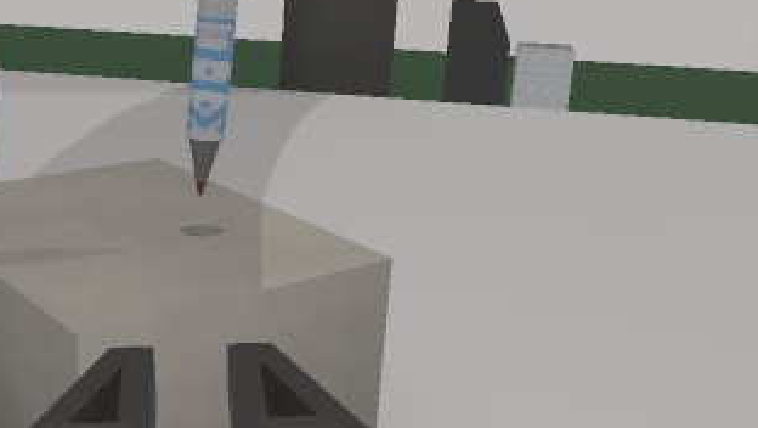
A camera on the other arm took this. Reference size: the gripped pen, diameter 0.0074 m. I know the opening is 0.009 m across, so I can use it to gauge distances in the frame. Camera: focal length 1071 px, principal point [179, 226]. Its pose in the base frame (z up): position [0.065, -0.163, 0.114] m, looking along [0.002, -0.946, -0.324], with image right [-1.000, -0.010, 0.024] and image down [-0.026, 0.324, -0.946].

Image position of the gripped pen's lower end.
[199, 195]
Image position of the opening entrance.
[200, 228]
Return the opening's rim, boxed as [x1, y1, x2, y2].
[179, 221, 222, 235]
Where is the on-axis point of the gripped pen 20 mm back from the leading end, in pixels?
[209, 94]
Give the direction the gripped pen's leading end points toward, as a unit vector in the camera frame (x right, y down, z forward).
[-0.09, 0.96, 0.26]
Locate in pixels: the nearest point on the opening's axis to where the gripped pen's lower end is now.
[202, 180]
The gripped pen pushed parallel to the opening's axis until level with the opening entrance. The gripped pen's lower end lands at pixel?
[198, 245]
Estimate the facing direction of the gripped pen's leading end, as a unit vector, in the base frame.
[0.06, 0.07, -1.00]
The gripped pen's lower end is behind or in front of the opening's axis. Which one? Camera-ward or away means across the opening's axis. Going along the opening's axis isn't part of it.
In front
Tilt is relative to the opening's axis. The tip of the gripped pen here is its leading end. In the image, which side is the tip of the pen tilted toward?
Left
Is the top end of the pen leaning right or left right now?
Right
